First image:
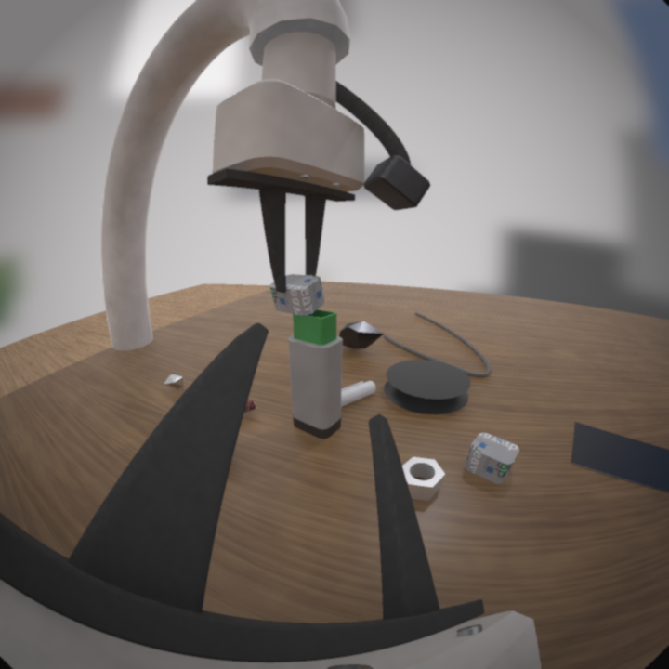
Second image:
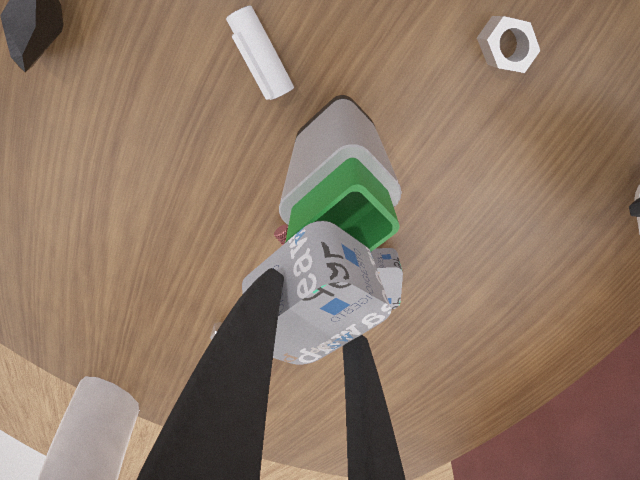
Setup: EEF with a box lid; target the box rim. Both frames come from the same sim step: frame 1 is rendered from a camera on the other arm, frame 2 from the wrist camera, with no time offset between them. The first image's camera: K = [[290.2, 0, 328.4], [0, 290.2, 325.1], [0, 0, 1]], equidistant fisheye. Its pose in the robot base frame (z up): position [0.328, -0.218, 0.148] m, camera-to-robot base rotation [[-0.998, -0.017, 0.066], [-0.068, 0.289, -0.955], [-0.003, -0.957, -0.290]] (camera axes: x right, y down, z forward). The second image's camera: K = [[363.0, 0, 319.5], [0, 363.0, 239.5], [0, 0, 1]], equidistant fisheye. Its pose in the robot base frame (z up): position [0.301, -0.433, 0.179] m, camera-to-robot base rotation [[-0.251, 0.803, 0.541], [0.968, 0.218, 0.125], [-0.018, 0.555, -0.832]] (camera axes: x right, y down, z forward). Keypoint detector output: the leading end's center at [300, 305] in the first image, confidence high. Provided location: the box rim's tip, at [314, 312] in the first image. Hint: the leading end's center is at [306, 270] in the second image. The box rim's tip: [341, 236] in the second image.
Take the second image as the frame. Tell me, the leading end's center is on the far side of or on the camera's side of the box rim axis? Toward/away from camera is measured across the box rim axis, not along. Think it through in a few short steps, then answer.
The second image: leading end at [306, 270], box rim at [341, 236]
The first image: leading end at [300, 305], box rim at [314, 312]
Let g be the gap along the axis, d the offset away from the second image's camera, and s the offset to the right in the second image
s ≈ -9.6 mm
In the second image it looks 9.0 mm out along the axis: 0.55 g + 0.83 d + 0.08 s = 9.0
In the first image it looks 5.3 mm out along the axis: 0.97 g - 0.03 d - 0.24 s = 5.3
Solving: g = 3.4 mm, d = 9.5 mm
Answer: Far side
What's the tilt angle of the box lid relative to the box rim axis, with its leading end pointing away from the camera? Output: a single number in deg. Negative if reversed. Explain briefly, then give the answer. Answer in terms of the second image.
If it were straight, the box lid would be seen about 39° from end-on
It's seen about 50° from end-on
Its tail end leans 50 - 39 = 11° away from the camera, so its leading end points towards the camera
Answer: -11
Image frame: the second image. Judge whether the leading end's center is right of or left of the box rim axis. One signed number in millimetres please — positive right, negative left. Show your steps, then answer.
Leading end at [306, 270], box rim at [341, 236]
Gap along the axis ≈ 3.4 mm
Pushed straight on, it lands at [306, 263]
Its miss has a component of 34.8 px left
Scale that way ≈ 3.61 px/mm
Offset = 34.8 / 3.61 = 9.6 mm
Answer: -9.6
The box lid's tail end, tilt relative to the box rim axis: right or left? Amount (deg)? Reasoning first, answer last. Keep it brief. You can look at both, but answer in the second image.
Leading end at [306, 270]
10 mm back along its center line: [311, 299]
If it were straight, that would be at [304, 295]
The difference has a component of 7.3 px right
At about 3.88 px/mm, that's 7.3 / 3.88 = 1.9 mm
Its tail end leans asin(1.9 / 10) = 11° that way, so its leading end points left
Answer: 11° right
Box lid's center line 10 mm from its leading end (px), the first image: [297, 293]
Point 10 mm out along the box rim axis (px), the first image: [314, 298]
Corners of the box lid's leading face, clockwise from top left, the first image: [272, 310], [293, 296], [328, 301], [307, 316]
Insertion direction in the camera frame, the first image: [0.00, 0.96, 0.29]
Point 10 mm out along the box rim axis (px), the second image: [343, 258]
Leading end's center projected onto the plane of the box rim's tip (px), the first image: [300, 310]
